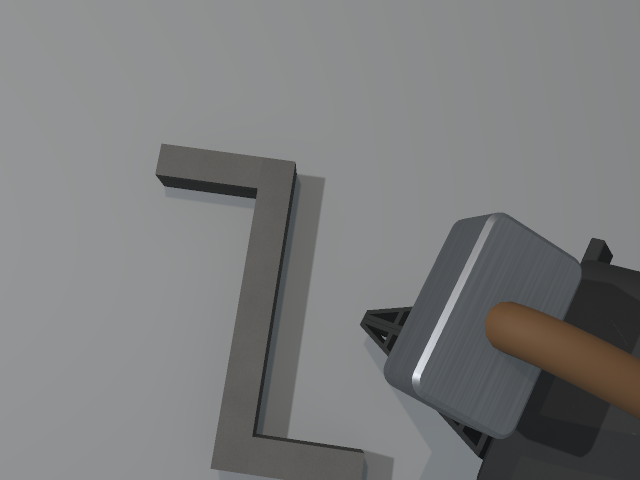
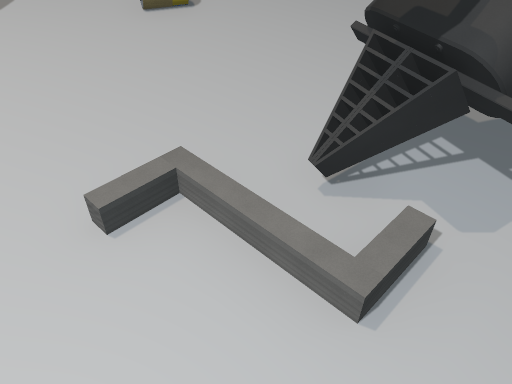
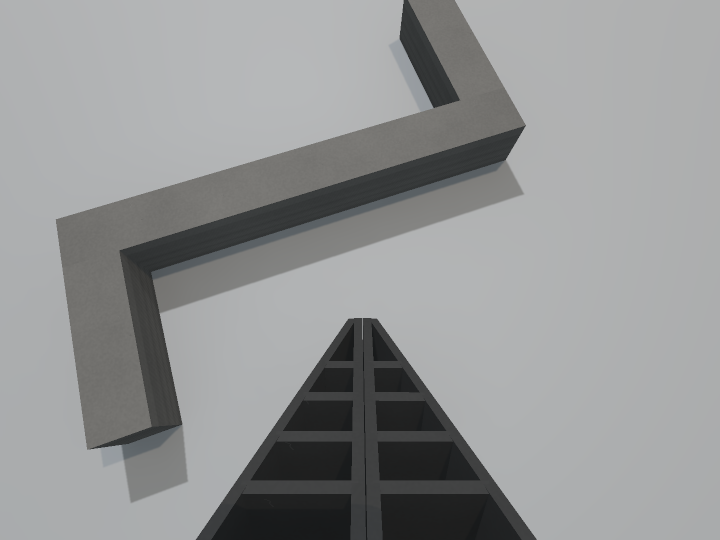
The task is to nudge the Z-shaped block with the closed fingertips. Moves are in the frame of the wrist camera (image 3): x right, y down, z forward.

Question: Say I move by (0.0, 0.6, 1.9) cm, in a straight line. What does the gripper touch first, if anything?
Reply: The table

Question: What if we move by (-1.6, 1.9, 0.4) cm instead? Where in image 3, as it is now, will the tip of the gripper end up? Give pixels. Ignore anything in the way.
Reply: (309, 399)

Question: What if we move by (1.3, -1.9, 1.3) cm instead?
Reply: (400, 274)

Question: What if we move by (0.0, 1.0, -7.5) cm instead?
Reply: (366, 533)

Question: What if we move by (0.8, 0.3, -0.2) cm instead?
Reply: (388, 351)
